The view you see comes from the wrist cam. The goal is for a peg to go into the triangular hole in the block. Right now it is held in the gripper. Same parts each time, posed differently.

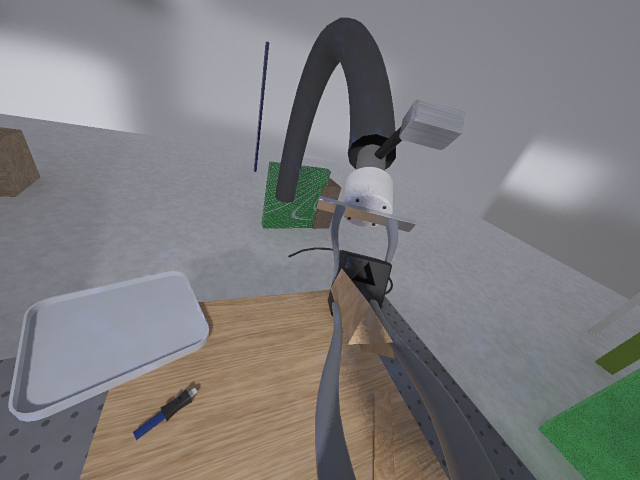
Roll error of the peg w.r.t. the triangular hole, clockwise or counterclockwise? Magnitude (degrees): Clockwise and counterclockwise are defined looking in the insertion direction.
counterclockwise, 16 degrees
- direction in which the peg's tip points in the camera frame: [-0.03, -0.04, 1.00]

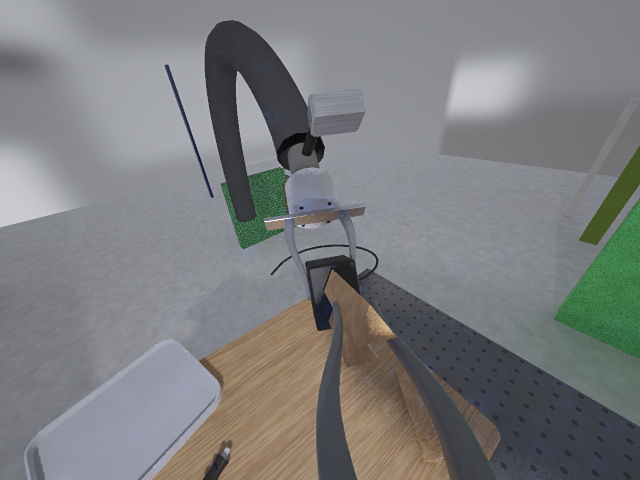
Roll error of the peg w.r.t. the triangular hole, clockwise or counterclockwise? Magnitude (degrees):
0 degrees
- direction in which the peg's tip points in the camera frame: [-0.12, -0.04, 0.99]

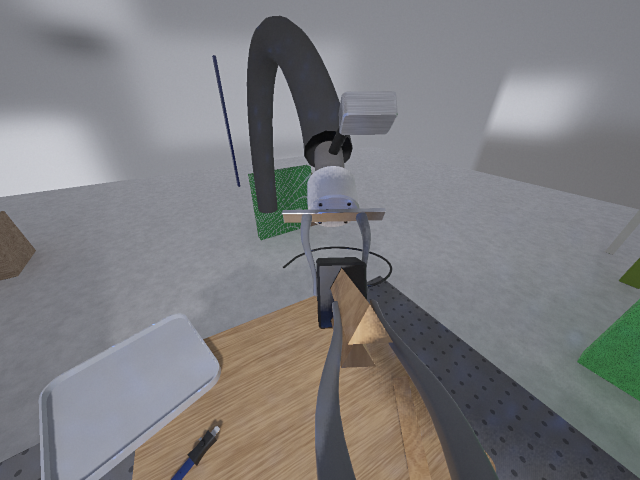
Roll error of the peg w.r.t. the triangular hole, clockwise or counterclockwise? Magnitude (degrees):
0 degrees
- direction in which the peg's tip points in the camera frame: [-0.03, -0.04, 1.00]
